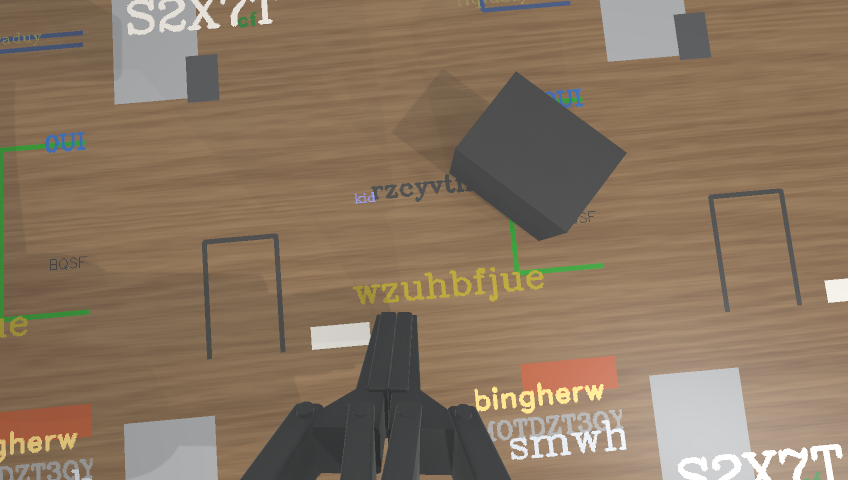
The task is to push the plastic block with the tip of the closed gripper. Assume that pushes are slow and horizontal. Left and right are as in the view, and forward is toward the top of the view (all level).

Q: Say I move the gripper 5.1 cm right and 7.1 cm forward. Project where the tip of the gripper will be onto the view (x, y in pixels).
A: (525, 152)

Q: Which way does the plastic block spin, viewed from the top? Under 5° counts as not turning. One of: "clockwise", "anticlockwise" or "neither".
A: clockwise

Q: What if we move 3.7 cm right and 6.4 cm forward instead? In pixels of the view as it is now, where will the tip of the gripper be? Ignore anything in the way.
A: (492, 170)
